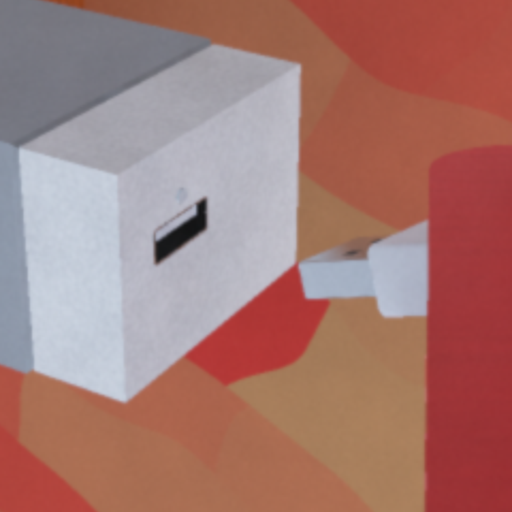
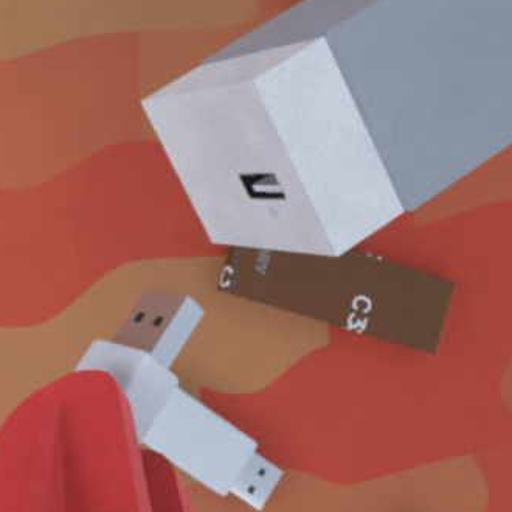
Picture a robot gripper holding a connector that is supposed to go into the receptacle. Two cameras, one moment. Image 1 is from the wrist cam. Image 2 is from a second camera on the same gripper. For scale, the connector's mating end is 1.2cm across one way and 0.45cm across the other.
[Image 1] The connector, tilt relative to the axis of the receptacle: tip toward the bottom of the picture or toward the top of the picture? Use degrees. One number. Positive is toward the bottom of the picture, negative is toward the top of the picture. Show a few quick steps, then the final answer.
Tip at (331, 267)
10 mm back along its center line: (398, 264)
If it were straight, that would be at (406, 289)
The difference has a component of 21.4 px toward the top of the picture
At about 8.57 px/mm, that's 21.4 / 8.57 = 2.5 mm
Its back end leans asin(2.5 / 10) = 14° that way, so its tip points toward the bottom of the picture
=> 14
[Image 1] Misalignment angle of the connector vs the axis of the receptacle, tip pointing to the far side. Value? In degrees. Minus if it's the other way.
17
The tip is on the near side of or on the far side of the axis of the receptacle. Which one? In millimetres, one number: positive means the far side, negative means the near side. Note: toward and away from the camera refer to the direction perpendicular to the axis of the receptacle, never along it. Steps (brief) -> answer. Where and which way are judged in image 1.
Image 1: tip at (331, 267), receptacle at (181, 230)
Image 2: tip at (175, 299), receptacle at (261, 186)
Let g be the gap along the axis, d the offset away from image 1's camera, and s the offset downward in image 1
s ≈ -0.8 mm
In image 1 it looks 18.4 mm out along the axis: 0.87 g + 0.5 d = 18.4
In image 2 it looks 8.0 mm across the axis (down is positive): -0.74 d - 0.67 s = 8.0
Solving: g = 26.9 mm, d = -10.1 mm
=> -10.1
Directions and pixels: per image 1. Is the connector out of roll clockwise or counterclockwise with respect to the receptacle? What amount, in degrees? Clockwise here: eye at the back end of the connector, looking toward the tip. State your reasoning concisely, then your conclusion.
Across its tip, its midline runs from (328, 249) to (335, 285)
Matched to the receptacle, that would run from (326, 250) to (337, 284)
So it's rolled about 8° clockwise
=> clockwise, 8°
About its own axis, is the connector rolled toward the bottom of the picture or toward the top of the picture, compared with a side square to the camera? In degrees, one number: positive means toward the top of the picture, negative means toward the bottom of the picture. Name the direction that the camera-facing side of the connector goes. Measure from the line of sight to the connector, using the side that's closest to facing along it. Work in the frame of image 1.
-14
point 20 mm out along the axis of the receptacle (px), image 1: (312, 268)
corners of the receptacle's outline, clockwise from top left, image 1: (154, 232), (206, 196), (206, 228), (155, 265)
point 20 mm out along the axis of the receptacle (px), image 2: (172, 244)
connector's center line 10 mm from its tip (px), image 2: (143, 348)
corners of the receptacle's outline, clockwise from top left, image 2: (239, 174), (274, 174), (286, 198), (250, 197)
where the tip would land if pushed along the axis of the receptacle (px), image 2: (300, 216)
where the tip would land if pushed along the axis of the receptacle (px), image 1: (144, 213)
